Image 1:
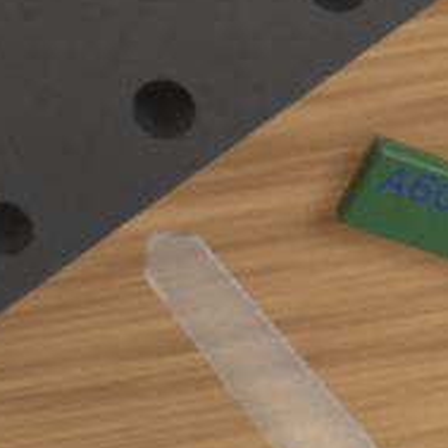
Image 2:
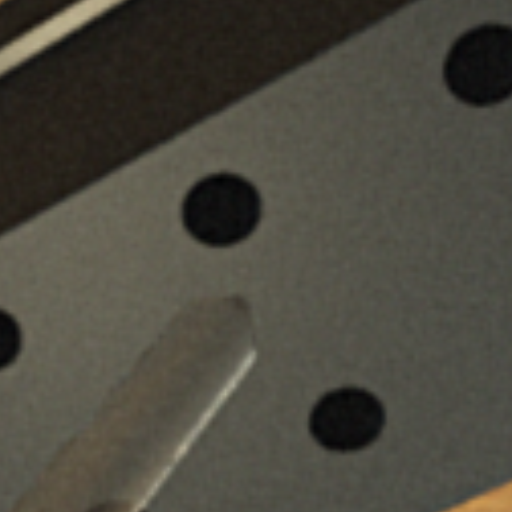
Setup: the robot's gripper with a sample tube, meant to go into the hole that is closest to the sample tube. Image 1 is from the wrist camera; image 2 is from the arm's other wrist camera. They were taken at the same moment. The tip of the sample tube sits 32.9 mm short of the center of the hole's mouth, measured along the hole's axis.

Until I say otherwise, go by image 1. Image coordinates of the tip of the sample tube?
(156, 237)
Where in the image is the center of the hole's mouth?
(164, 109)
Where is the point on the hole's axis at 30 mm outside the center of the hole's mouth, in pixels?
(153, 196)
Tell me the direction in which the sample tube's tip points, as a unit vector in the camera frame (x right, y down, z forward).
[-0.46, -0.54, 0.70]
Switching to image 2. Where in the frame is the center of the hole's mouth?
(221, 210)
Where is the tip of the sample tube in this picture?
(240, 306)
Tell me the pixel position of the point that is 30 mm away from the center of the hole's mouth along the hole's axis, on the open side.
(233, 333)
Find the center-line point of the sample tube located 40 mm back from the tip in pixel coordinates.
(93, 487)
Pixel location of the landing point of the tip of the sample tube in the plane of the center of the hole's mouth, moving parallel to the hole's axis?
(226, 172)
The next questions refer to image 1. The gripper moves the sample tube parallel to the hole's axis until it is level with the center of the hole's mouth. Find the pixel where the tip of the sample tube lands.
(166, 139)
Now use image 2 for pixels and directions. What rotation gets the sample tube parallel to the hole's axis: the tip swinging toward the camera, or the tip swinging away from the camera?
toward
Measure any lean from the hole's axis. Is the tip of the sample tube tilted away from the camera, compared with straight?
Yes
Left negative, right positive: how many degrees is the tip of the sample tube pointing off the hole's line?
22°
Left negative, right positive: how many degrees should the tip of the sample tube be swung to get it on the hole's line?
-22°
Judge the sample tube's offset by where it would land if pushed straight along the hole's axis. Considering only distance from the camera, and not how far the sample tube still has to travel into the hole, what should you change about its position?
Move it farther from the camera
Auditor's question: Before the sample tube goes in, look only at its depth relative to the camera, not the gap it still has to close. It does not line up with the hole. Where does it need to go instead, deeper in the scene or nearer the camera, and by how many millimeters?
Deeper in the scene, 5 mm
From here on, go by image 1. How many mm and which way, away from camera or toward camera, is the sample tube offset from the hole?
5 mm away from the camera.
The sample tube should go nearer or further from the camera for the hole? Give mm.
Nearer, 5 mm.
